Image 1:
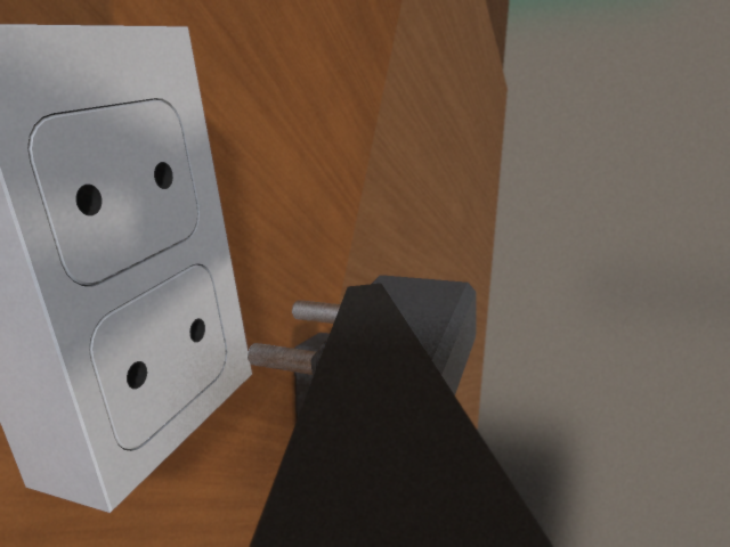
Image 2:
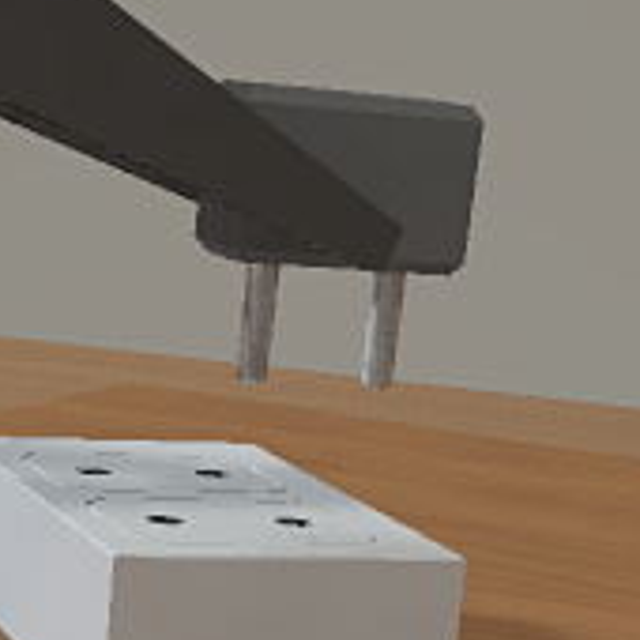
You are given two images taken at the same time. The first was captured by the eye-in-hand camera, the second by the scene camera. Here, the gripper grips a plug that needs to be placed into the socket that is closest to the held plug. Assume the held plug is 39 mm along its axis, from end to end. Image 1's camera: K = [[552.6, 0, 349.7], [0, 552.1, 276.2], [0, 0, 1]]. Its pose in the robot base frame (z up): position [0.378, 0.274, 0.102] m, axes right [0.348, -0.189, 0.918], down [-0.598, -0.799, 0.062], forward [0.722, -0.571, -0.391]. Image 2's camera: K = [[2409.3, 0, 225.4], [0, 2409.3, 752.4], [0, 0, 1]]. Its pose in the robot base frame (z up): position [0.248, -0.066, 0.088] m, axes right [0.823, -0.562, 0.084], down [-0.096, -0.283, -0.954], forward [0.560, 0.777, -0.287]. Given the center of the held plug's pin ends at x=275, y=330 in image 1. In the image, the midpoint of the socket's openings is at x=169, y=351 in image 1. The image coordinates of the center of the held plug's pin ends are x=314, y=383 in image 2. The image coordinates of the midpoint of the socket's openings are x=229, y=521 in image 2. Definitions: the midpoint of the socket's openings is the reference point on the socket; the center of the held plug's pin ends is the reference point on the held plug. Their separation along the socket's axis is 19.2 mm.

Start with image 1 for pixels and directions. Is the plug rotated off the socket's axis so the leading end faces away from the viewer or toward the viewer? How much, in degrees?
toward, 2°

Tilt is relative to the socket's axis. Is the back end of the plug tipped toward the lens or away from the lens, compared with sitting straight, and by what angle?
Away from the lens, 2°

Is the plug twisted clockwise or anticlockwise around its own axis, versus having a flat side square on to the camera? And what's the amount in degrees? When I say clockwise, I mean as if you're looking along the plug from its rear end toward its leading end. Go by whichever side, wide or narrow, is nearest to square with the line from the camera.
anticlockwise, 33°

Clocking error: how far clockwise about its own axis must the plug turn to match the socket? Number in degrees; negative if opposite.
2

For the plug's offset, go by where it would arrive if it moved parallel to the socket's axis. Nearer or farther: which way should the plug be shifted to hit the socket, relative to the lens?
Nearer

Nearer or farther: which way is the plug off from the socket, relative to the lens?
Farther
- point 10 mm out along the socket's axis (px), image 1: x=208, y=356
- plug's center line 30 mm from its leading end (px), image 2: x=340, y=162
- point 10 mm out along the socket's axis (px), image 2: x=235, y=449
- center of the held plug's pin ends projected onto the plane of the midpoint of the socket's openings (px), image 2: x=301, y=520
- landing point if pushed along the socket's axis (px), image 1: x=201, y=321
